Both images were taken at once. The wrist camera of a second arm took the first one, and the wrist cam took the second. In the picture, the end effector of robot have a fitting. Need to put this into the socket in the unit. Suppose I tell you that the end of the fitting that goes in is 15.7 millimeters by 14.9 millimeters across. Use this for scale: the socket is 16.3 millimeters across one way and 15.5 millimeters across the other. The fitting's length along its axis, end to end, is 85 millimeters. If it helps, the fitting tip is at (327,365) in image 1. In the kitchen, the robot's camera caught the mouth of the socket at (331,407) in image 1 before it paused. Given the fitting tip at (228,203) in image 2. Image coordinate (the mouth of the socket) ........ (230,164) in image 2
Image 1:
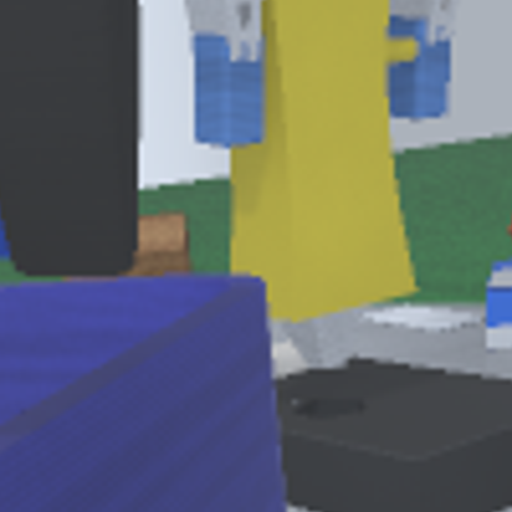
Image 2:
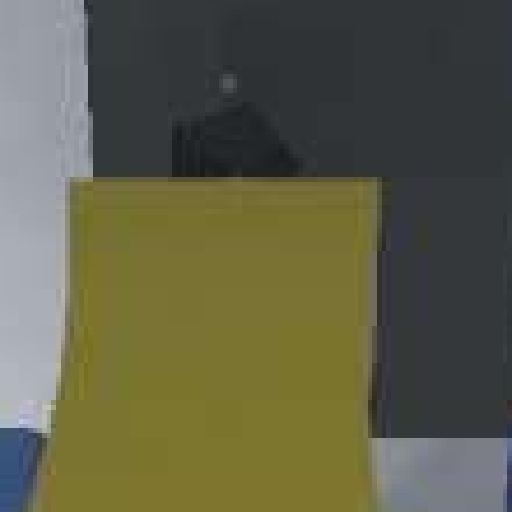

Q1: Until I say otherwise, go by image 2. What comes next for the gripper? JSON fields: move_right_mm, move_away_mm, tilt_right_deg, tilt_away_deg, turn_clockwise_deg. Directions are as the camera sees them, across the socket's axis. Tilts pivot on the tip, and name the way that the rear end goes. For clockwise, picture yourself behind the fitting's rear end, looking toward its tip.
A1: {"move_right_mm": 0.0, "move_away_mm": 0.0, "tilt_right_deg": 0, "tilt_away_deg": 0, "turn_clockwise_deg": 0}
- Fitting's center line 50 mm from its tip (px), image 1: (308,115)
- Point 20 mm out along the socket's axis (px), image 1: (323,312)
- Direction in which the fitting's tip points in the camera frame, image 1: [0.10, 0.96, 0.28]
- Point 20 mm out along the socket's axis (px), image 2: (225,255)
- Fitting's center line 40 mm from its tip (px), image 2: (215,427)
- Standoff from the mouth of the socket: 9 mm
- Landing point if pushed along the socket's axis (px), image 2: (230,164)
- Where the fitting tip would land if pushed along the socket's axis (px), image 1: (331,407)
